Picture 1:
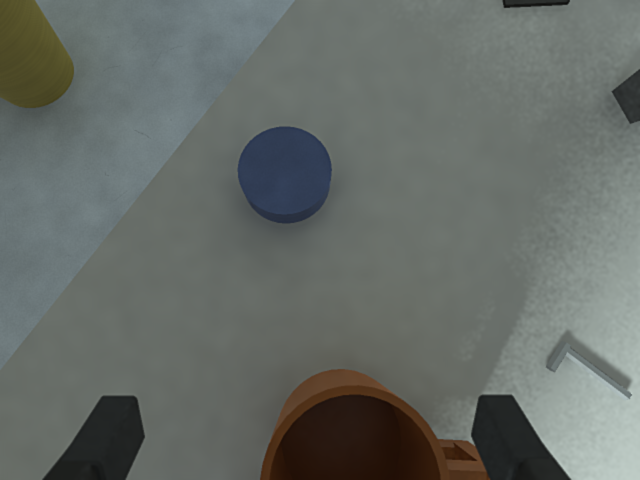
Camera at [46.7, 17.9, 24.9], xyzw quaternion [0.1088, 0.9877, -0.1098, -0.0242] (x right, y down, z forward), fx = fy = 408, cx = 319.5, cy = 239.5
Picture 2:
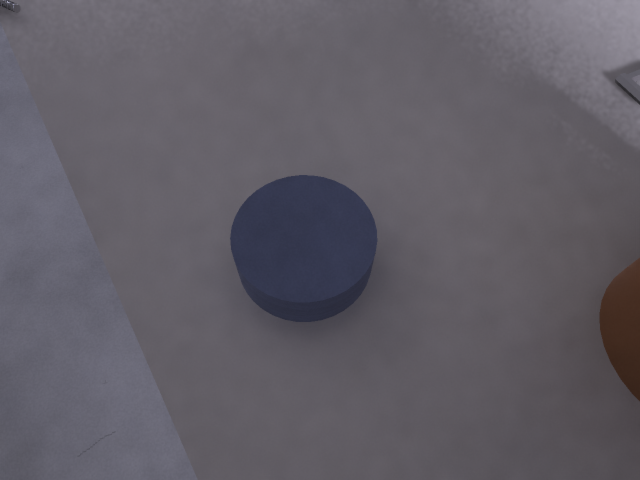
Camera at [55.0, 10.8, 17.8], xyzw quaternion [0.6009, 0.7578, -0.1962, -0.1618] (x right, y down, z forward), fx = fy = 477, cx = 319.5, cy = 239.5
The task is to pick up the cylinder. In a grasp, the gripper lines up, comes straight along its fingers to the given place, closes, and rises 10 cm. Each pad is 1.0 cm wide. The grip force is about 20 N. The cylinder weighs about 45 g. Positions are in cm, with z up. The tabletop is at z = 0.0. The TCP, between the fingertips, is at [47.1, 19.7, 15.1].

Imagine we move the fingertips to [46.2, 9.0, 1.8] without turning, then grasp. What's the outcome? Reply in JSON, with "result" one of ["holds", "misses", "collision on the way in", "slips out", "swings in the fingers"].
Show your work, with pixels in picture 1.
Open fingertips: [224, 180] and [347, 182]
Their height above the table: 1.8 cm
Way in: clear.
The fingers overlap it by 0.6 cm from their tips.
Width at the pads: 5.4 cm
Once gripped, the pads press on it about 10° from head-on.
Weight: about 45 g
Center of mass: [285, 175]
The pads can hold that.
Answer: {"result": "holds"}
